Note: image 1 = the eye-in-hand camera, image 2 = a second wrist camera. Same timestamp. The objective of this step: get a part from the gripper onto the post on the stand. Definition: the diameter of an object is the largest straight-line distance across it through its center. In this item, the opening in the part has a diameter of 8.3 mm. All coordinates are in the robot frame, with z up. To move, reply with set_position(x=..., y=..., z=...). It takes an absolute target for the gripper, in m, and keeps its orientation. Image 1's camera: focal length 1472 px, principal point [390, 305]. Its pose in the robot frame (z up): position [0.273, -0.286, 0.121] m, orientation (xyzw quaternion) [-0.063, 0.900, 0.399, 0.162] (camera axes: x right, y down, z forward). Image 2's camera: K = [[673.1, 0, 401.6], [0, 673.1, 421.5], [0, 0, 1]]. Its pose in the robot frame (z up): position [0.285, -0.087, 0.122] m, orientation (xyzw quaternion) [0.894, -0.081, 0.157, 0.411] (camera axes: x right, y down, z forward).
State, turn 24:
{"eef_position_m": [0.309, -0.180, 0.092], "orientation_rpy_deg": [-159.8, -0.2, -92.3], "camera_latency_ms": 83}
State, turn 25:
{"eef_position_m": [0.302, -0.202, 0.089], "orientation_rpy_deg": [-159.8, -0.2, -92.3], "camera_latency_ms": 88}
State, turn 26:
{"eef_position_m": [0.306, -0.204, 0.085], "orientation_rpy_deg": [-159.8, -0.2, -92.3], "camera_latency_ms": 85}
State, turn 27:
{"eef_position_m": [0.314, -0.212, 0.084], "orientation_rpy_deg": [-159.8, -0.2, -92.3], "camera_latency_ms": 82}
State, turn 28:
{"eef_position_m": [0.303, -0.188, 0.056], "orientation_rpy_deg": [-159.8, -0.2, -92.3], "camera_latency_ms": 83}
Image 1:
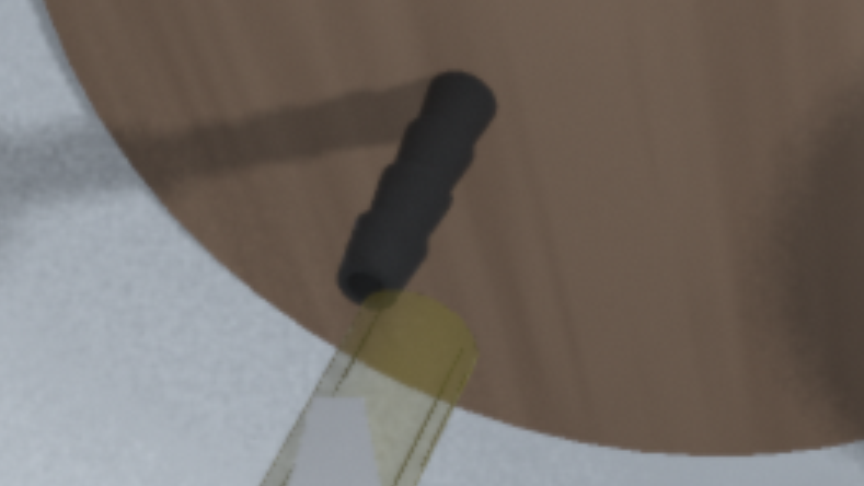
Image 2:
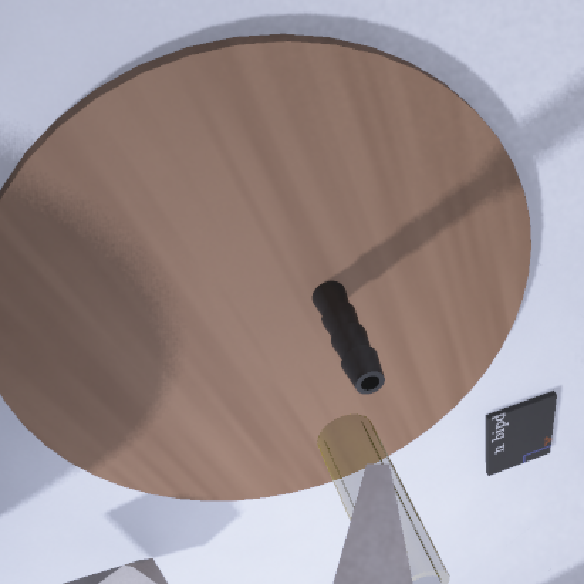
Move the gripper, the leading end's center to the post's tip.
set_position(x=0.311, y=-0.184, z=0.049)
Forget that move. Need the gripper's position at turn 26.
[0.306, -0.204, 0.085]
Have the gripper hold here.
set_position(x=0.303, y=-0.188, z=0.056)
